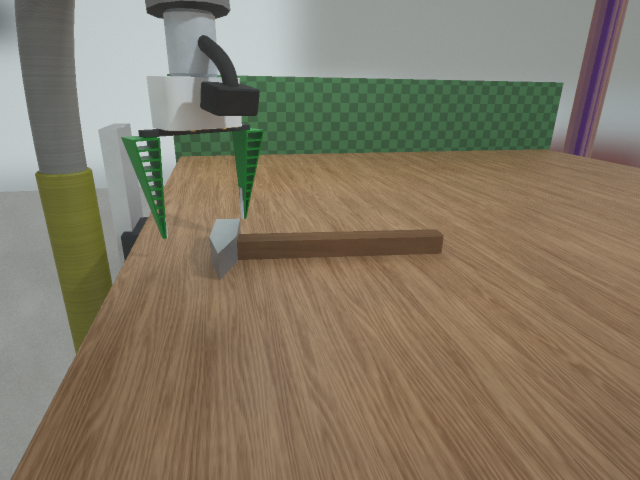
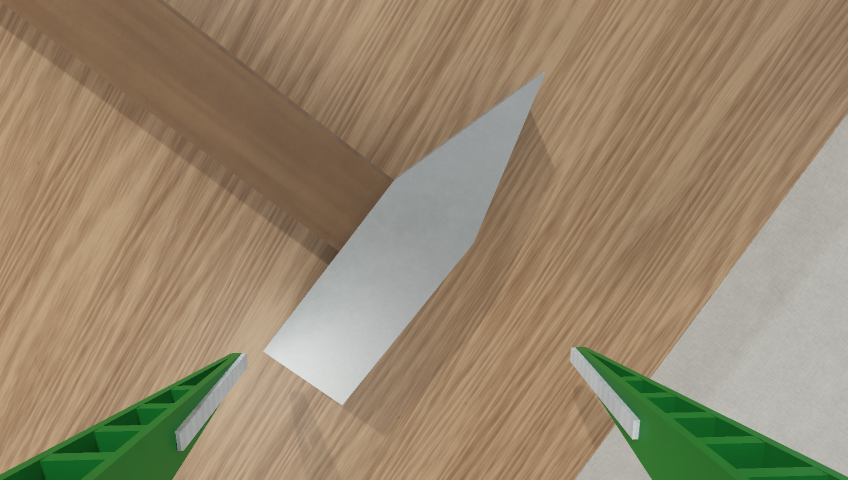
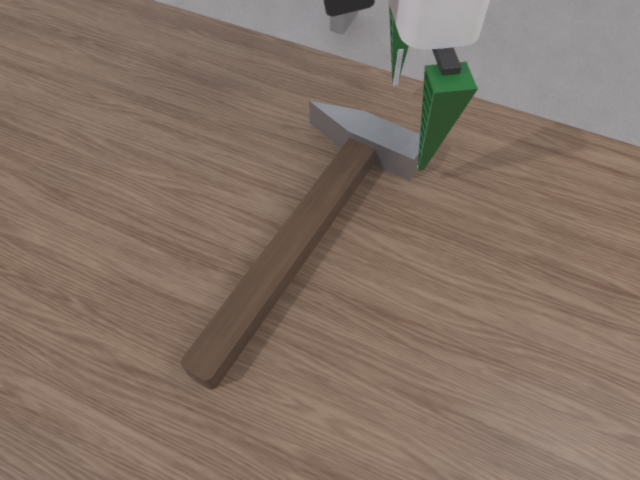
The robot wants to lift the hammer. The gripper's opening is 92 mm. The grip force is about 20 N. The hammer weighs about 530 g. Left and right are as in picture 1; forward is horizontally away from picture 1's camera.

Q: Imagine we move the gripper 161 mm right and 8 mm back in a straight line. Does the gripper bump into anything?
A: Yes
